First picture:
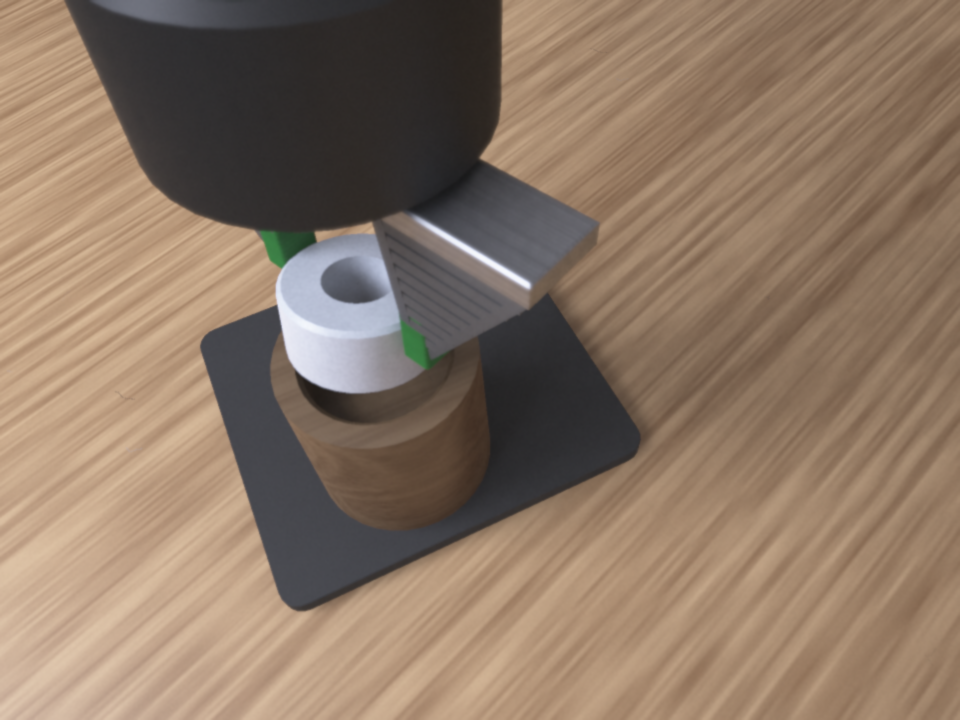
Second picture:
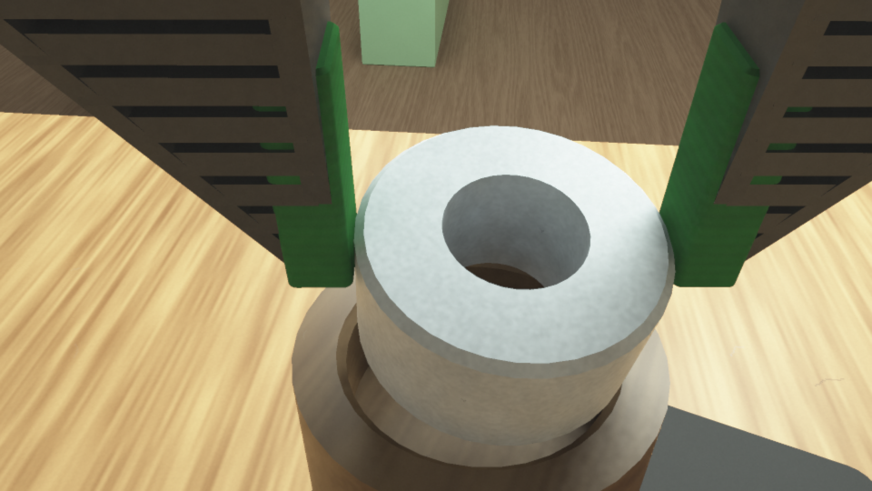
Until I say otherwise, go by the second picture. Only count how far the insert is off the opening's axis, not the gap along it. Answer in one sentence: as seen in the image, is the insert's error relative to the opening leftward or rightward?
Its error is rightward.
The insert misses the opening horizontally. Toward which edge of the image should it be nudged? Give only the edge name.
left
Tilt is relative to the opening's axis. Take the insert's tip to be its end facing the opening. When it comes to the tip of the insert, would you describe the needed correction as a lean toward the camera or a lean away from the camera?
Toward
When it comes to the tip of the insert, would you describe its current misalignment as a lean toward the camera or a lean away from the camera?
Away
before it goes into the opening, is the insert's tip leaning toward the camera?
no
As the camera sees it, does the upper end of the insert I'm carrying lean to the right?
Yes
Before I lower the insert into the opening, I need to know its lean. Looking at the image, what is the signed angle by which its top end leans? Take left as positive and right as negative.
-5°
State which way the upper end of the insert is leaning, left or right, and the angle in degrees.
Right, 5 degrees
